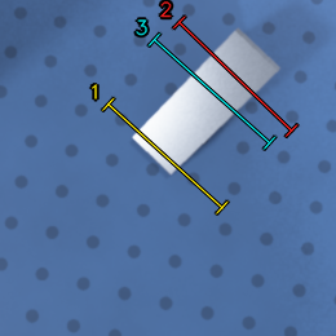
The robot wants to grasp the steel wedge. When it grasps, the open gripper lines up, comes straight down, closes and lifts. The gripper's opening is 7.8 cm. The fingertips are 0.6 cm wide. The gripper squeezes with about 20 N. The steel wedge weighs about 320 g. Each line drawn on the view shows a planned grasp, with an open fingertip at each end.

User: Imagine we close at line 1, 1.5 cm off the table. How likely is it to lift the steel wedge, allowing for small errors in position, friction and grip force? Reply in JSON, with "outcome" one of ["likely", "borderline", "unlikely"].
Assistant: {"outcome": "unlikely"}
